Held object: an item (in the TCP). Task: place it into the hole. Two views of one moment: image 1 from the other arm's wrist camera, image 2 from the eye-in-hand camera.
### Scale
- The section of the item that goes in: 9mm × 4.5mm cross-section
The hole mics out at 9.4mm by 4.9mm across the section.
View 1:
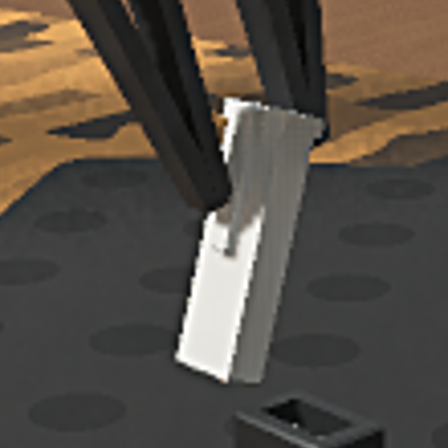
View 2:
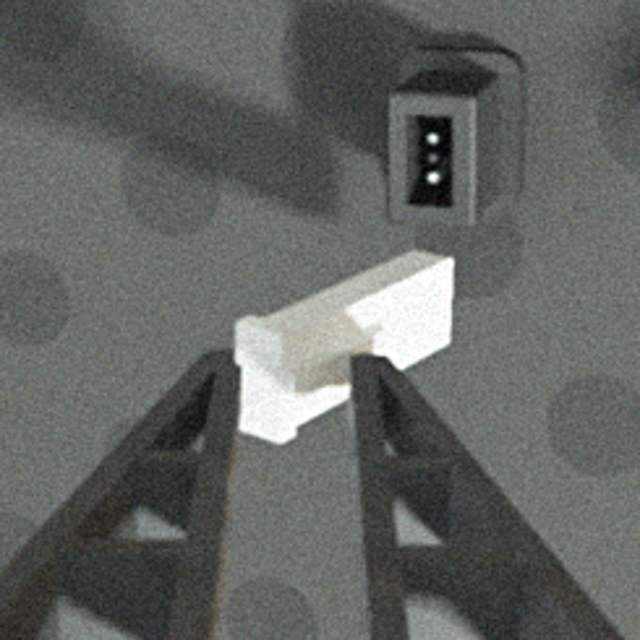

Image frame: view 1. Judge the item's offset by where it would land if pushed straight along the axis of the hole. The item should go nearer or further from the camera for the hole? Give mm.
Nearer, 10.2 mm.
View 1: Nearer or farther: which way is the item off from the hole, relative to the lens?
Farther
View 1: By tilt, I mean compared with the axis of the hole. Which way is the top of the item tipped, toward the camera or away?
away
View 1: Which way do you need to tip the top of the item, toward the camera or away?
toward
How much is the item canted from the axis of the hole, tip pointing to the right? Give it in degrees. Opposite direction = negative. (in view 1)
-13.8
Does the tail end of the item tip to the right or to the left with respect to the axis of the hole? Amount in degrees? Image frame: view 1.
Right, 13.8°
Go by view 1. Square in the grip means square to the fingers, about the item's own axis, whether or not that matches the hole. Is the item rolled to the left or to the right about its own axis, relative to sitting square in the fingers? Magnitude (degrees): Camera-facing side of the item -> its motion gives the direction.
Right, 1.4°
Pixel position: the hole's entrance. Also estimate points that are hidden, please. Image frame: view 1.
(308, 417)
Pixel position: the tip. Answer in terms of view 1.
(217, 373)
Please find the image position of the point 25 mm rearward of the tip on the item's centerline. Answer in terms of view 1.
(267, 142)
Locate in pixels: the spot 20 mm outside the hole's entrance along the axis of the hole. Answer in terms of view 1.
(304, 228)
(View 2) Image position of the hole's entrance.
(429, 161)
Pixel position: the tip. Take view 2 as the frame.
(432, 295)
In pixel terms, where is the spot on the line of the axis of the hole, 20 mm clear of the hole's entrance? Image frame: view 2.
(374, 212)
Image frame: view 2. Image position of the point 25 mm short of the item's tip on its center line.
(282, 370)
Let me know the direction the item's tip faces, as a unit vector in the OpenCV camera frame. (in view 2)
[0.58, -0.31, 0.75]
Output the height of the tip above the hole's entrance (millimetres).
0.9 mm
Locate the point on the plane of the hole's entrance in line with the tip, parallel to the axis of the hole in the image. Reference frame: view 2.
(435, 292)
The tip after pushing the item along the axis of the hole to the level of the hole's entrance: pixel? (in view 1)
(218, 381)
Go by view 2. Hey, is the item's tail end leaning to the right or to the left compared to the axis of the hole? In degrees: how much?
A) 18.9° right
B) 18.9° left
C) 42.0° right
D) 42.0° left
B
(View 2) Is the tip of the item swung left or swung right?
It's swung right.
